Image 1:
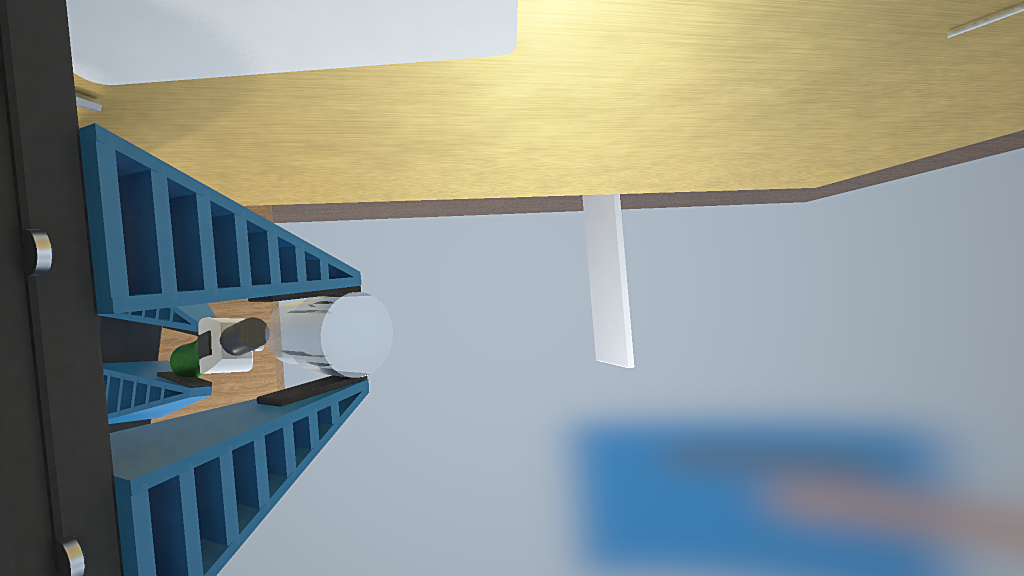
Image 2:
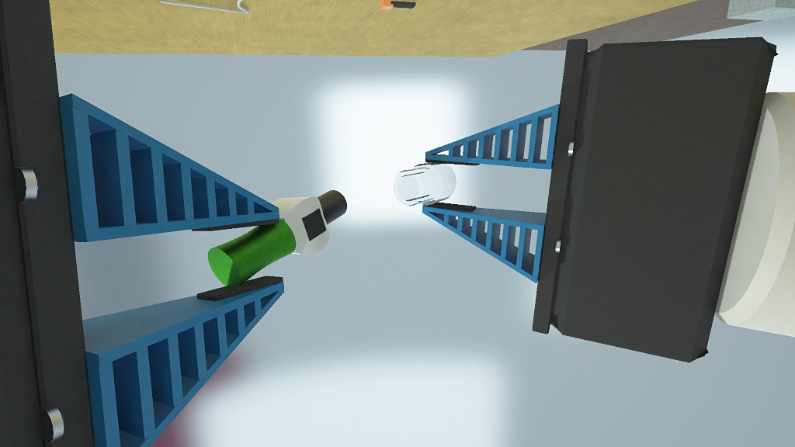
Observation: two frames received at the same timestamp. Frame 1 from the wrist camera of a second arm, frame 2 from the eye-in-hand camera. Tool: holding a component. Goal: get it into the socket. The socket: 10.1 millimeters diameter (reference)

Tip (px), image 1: [254, 332]
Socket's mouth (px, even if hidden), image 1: [295, 332]
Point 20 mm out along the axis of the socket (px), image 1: [253, 331]
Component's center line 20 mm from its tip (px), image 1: [222, 346]
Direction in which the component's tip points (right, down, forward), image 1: [0.77, -0.27, -0.58]
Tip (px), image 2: [337, 202]
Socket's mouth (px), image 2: [407, 188]
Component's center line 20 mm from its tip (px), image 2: [292, 228]
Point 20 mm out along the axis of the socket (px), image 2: [375, 195]
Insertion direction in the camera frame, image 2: [0.57, -0.19, 0.80]
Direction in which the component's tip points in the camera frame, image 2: [0.52, -0.41, 0.75]
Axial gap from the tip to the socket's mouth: 32.6 mm
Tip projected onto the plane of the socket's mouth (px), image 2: [394, 189]
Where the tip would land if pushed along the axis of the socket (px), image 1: [320, 334]

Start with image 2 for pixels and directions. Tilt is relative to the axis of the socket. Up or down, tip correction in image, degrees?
Down 13°

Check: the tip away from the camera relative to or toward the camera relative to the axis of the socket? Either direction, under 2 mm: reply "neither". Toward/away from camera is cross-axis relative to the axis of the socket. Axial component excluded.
Away

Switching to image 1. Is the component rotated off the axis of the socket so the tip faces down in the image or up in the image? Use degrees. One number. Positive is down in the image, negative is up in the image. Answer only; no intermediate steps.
-13
